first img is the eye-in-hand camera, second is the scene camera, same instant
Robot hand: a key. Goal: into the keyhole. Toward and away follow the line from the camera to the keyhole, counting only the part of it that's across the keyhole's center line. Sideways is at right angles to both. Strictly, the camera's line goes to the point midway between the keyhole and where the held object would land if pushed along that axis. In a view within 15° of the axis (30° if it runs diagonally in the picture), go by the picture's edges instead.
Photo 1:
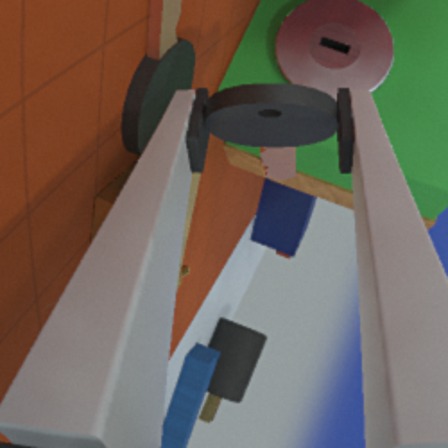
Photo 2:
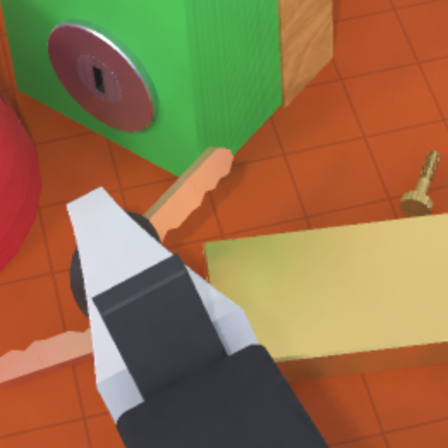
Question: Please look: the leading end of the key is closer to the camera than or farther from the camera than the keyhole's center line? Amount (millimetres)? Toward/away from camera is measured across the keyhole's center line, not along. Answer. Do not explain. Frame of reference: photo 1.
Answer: 35.5 mm closer

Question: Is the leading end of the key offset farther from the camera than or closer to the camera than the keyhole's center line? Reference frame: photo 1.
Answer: closer

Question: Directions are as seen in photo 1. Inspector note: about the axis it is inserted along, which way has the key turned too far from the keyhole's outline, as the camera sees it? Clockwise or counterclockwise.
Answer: counterclockwise

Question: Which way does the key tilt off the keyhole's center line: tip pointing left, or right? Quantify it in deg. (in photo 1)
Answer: 0.0°
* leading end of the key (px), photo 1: (280, 174)
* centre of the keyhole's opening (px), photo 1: (335, 45)
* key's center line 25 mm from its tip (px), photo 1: (275, 142)
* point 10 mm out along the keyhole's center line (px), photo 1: (336, 27)
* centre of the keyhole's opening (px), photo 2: (98, 79)
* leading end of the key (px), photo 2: (227, 152)
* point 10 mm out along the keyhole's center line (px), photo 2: (71, 106)
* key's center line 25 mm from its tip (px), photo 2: (158, 225)
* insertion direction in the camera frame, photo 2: [0.61, -0.59, 0.53]
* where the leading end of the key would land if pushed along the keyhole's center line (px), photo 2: (230, 149)
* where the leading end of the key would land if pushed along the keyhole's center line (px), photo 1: (280, 175)
